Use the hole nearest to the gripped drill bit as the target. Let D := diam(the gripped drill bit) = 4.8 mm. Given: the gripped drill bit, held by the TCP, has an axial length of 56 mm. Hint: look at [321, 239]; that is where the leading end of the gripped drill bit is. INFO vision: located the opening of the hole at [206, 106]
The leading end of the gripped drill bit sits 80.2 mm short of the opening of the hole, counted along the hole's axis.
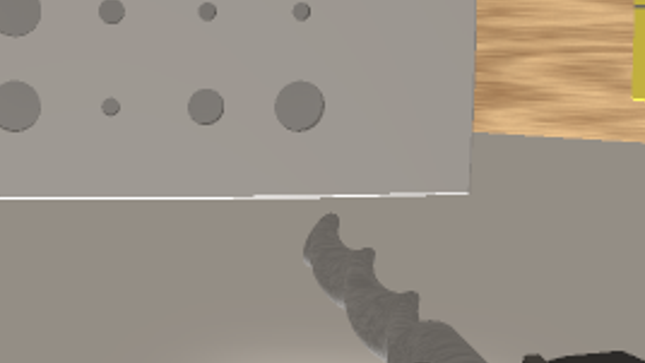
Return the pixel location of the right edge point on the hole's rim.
[224, 106]
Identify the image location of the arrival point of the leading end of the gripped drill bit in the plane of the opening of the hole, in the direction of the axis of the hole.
[206, 106]
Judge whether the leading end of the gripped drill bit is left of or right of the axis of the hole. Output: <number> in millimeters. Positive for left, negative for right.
0
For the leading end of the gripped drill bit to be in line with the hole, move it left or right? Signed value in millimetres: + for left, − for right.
0
